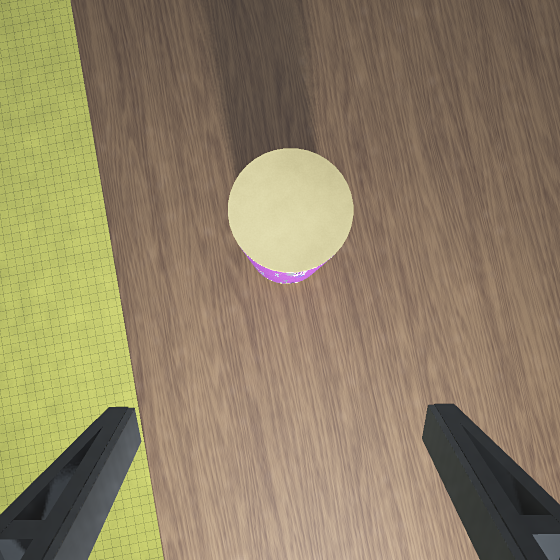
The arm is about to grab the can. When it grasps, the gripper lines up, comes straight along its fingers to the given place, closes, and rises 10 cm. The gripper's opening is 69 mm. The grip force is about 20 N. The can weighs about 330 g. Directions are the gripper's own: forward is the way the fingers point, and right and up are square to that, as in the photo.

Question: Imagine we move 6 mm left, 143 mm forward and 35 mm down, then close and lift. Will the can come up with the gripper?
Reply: No
